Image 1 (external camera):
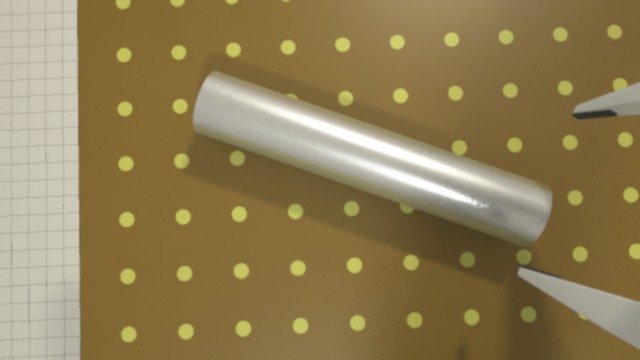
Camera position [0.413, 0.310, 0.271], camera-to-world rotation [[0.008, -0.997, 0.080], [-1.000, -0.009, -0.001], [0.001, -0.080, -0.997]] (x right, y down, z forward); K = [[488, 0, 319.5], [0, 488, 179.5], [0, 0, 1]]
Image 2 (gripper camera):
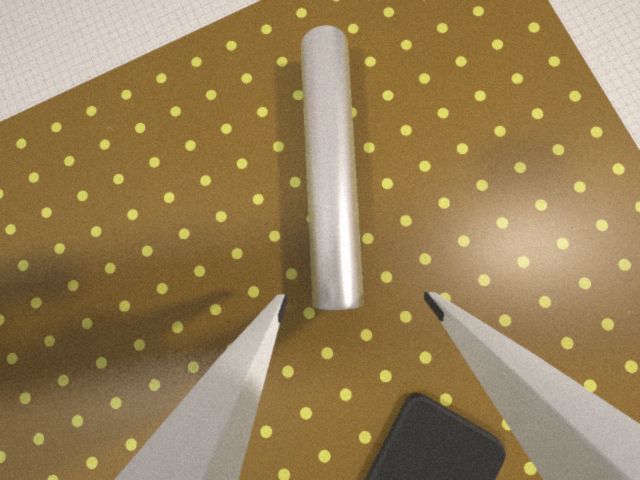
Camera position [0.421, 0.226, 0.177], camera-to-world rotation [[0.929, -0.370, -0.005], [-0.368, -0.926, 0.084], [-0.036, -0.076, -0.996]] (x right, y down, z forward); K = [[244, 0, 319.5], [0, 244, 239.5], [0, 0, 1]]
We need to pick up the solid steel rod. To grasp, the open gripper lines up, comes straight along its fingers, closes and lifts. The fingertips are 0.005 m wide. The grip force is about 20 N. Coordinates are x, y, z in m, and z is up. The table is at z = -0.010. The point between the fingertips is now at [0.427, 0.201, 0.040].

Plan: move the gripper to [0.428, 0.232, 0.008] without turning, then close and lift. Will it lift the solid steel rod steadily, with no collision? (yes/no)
no
